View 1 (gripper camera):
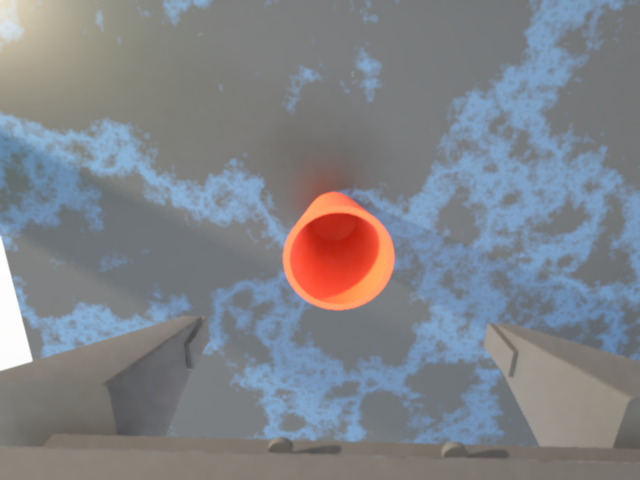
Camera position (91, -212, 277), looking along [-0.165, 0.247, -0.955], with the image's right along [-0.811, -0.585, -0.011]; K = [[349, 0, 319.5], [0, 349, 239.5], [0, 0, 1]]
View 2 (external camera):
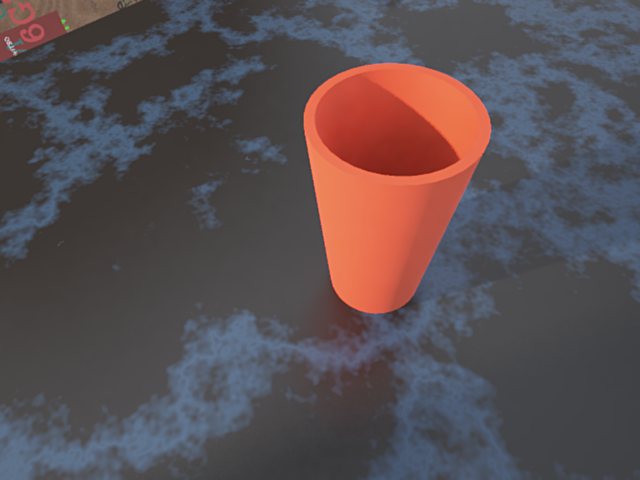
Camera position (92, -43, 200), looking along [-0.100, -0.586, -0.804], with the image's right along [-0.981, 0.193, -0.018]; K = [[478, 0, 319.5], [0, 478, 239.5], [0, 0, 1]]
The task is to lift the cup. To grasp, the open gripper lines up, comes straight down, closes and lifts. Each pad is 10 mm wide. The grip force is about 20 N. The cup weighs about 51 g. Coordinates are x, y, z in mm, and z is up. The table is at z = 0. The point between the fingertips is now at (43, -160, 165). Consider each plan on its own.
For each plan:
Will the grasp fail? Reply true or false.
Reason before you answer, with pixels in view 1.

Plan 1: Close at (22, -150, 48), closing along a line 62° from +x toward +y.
Open fingertips: (288, 295) and (419, 237)
Their height above the table: 48 mm
Way in: clear.
The fingers overlap it by 49 mm from their tips.
Width at the pads: 52 mm
Once gripped, the pads press on it about 20° from head-on.
Weight: about 51 g
Center of mass: (335, 234), 25 mm horizontally from the middle of where it's gripped
The pads can hold that.
Answer: false

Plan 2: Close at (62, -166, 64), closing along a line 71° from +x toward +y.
Open fingertips: (256, 265) and (387, 176)
Their height above the table: 64 mm
Way in: clear.
The fingers overlap it by 33 mm from their tips.
Width at the pads: 54 mm
Once gripped, the pads press on it about 10° from head-on.
Weight: about 51 g
Center of mass: (335, 234), 17 mm horizontally from the middle of where it's gripped
The pads can hold that.
Answer: false

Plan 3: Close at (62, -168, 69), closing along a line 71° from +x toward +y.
Open fingertips: (255, 265) and (390, 173)
Their height above the table: 69 mm
Way in: clear.
The fingers overlap it by 27 mm from their tips.
Width at the pads: 53 mm
Once gripped, the pads press on it about 5° from head-on.
Weight: about 51 g
Center of mass: (335, 234), 19 mm horizontally from the middle of where it's gripped
The pads can hold that.
Answer: false

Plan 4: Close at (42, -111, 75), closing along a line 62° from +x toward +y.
Open fingertips: (226, 340) and (365, 279)
Their height above the table: 75 mm
Way in: a finger hits the cup at (371, 297).
Answer: true

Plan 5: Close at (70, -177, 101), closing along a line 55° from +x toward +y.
Open fingertips: (228, 244) and (413, 182)
Their height above the table: 101 mm
Way in: clear.
Between the pads: nothing. They close 5 mm short of it.
Answer: true

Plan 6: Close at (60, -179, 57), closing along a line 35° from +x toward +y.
Open fingertips: (254, 203) and (412, 206)
Their height above the table: 57 mm
Way in: clear.
The fingers overlap it by 40 mm from their tips.
Width at the pads: 52 mm
Once gripped, the pads press on it about 10° from head-on.
Weight: about 51 g
Center of mass: (335, 234), 23 mm horizontally from the middle of where it's gripped
The pads can hold that.
Answer: false

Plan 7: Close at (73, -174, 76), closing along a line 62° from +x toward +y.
Open fingertips: (236, 242) and (390, 167)
Their height above the table: 76 mm
Way in: clear.
The fingers overlap it by 21 mm from their tips.
They meet a corner or a slope.
That's too steep for friction to hold.
Answer: true

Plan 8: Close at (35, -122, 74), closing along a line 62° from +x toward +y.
Open fingertips: (244, 333) and (384, 271)
Their height above the table: 74 mm
Way in: a finger hits the cup at (388, 279).
Answer: true
